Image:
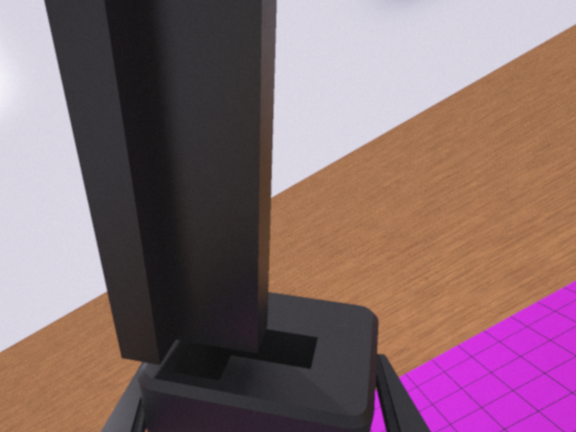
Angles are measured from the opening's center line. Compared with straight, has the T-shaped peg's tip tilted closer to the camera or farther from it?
Farther from the camera.
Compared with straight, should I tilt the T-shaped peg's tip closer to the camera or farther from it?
Closer to the camera.
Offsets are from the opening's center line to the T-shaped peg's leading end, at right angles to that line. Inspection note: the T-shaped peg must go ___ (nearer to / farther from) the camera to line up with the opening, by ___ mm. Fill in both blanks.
Farther from, 1.6 mm
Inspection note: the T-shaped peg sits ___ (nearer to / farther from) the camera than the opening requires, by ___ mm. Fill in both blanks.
Nearer to, 1.6 mm
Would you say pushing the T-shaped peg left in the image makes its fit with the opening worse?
Yes
